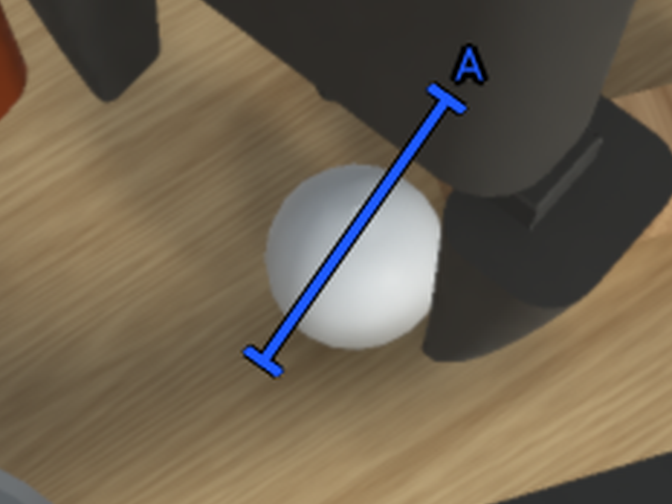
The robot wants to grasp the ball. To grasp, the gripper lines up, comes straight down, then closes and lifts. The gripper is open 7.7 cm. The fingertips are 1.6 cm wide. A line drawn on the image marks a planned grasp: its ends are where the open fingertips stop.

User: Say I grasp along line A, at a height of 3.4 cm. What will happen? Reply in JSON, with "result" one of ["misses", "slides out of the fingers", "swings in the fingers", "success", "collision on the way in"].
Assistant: {"result": "slides out of the fingers"}
